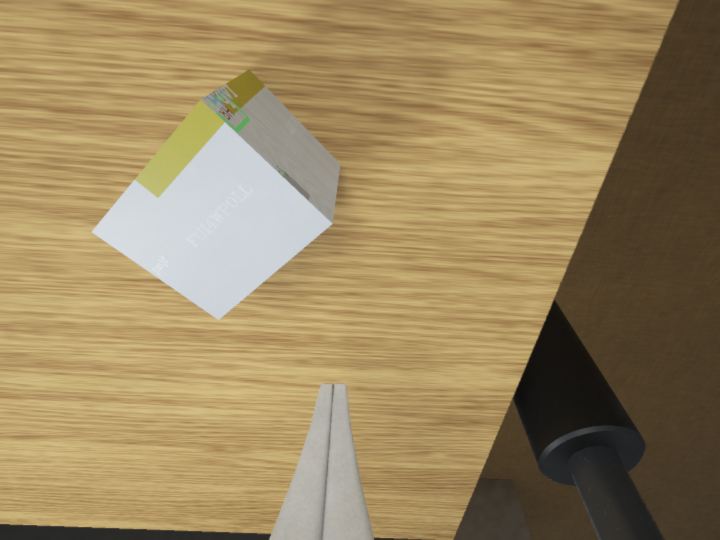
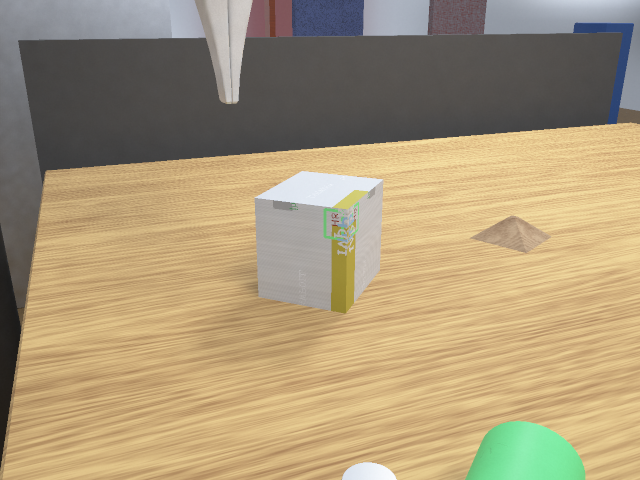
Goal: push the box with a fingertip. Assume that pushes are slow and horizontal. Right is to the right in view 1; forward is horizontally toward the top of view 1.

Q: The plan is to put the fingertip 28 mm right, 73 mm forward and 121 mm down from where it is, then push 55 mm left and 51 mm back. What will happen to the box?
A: It slides, and turns clockwise by about 30° (seen from above).
